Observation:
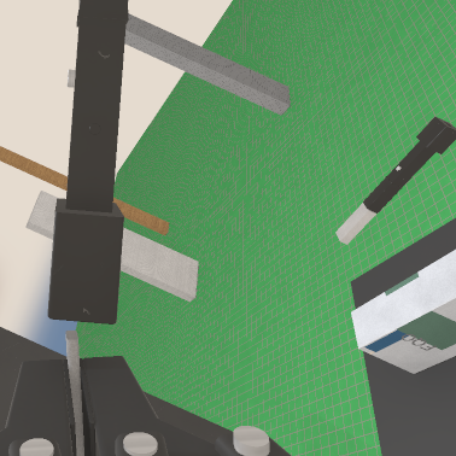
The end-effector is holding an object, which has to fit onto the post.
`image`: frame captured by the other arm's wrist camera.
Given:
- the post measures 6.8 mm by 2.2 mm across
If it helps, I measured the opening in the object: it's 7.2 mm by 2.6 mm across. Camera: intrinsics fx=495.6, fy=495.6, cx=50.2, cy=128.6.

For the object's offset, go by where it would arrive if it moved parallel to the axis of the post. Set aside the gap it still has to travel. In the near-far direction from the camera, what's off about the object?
It's too near the camera.
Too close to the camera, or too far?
Too close.
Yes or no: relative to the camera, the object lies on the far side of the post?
No
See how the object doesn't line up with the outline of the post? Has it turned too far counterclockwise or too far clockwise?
clockwise
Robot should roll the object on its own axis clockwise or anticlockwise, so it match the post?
anticlockwise
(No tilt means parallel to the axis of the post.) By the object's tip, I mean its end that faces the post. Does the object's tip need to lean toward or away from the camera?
It needs to lean toward the camera.
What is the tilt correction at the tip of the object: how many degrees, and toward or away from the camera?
8° toward the camera
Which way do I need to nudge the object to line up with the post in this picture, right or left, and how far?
Left, 2 mm
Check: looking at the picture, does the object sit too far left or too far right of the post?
Too far right
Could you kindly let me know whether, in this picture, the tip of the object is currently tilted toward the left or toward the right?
The tip is tilted toward the left.
